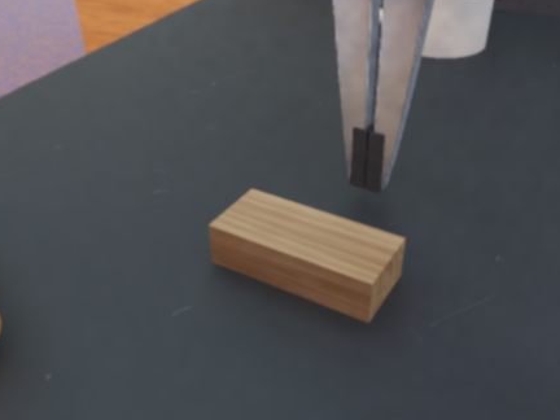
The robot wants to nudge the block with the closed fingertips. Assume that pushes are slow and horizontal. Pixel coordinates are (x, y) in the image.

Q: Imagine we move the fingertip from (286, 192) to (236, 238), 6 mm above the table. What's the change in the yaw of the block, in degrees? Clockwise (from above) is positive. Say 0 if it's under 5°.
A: -29
